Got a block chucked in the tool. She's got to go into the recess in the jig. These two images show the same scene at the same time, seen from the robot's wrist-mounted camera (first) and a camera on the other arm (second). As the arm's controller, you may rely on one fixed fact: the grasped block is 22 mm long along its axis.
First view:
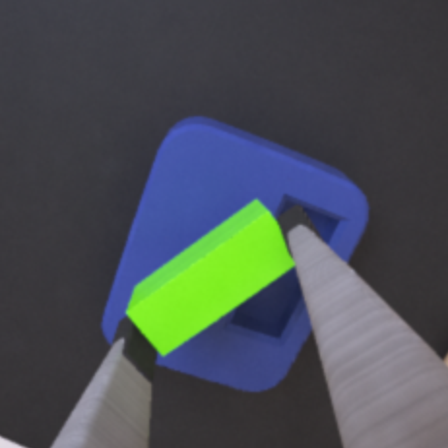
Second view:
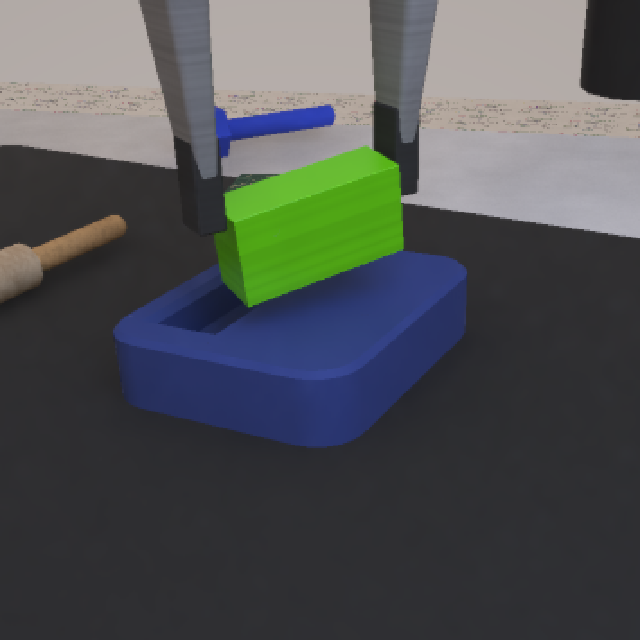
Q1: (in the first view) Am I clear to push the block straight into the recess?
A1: No. Tilt the block's tail end 4° left and 9° away from the camera, pivoting on its leading end. Turn it 33° counterclockwise, as seen from its tail end. Move the block 2.19 cm right and 1.39 cm away from the camera. Then push it straight in.
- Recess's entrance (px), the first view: [284, 276]
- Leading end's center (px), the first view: [210, 263]
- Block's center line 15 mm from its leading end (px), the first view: [212, 278]
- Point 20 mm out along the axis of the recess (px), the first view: [292, 307]
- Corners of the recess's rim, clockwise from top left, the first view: [287, 201], [341, 222], [280, 342], [229, 326]
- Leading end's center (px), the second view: [313, 266]
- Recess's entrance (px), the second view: [232, 292]
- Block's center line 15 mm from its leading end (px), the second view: [306, 210]
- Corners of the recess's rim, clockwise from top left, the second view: [151, 319], [249, 260], [306, 269], [213, 330]
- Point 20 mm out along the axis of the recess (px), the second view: [226, 219]
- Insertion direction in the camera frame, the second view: [0.05, 0.84, 0.55]
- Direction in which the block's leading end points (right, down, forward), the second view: [0.12, 0.73, 0.67]
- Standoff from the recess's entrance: 1.13 cm
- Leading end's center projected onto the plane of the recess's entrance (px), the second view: [315, 308]
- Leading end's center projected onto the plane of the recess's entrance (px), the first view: [210, 248]
